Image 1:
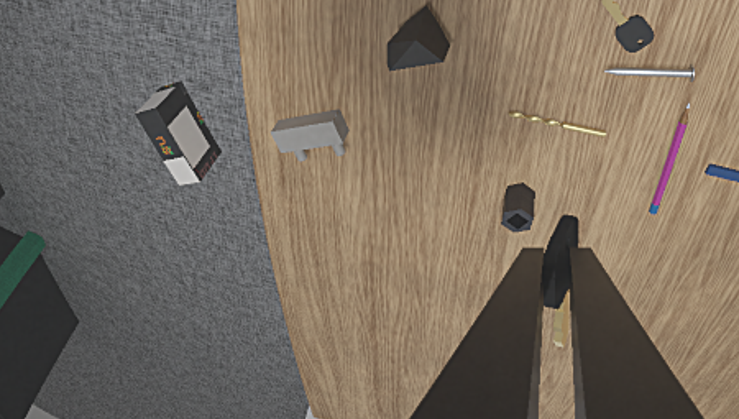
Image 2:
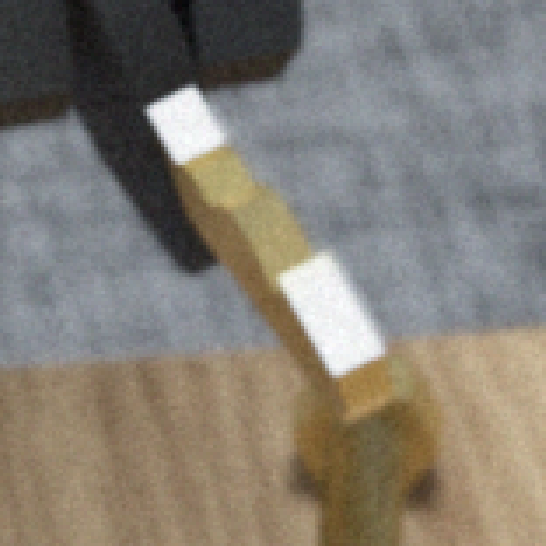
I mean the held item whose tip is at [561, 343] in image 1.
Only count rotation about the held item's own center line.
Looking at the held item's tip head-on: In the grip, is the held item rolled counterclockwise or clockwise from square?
Counterclockwise

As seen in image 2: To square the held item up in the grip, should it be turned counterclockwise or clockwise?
Clockwise
